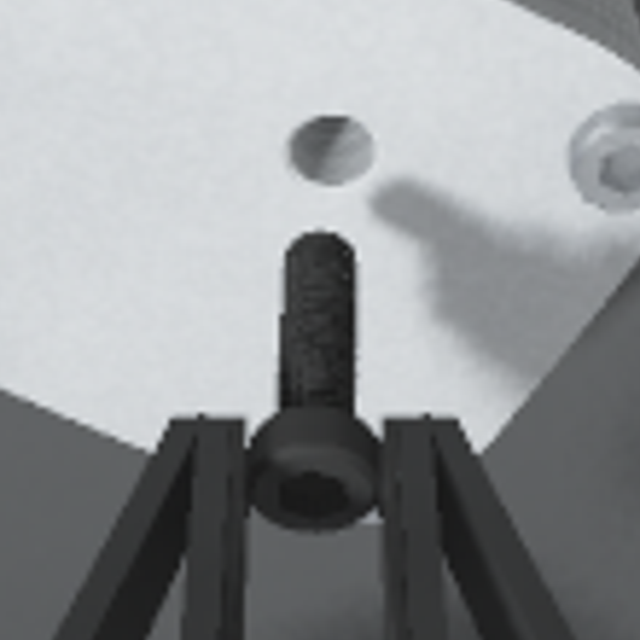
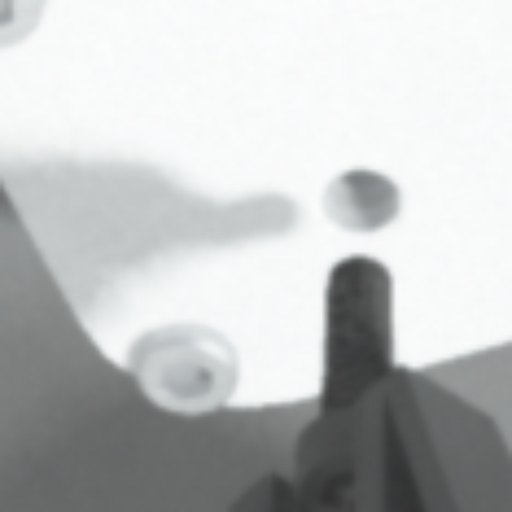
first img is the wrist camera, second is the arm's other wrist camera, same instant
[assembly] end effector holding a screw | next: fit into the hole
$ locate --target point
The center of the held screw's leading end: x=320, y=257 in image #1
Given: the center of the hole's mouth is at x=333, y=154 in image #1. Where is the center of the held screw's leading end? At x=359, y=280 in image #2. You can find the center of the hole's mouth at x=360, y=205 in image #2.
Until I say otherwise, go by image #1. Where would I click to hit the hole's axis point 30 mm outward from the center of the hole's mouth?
x=339, y=517
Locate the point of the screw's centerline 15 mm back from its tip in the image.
x=314, y=447
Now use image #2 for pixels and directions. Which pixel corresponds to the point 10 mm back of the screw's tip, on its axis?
x=358, y=389
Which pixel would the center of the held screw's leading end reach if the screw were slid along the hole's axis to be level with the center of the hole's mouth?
x=359, y=191
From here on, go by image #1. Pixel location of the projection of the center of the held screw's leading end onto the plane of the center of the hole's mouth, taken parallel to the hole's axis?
x=319, y=165
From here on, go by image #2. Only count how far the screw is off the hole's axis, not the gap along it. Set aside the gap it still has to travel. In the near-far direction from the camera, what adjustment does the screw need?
Move it farther from the camera.
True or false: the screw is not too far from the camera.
True
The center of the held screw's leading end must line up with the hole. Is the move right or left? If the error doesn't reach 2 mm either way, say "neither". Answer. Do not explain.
neither
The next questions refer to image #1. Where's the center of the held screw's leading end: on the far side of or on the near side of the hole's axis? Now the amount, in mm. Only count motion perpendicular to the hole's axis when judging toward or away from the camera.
far side, 0.7 mm
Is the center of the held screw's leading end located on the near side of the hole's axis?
no
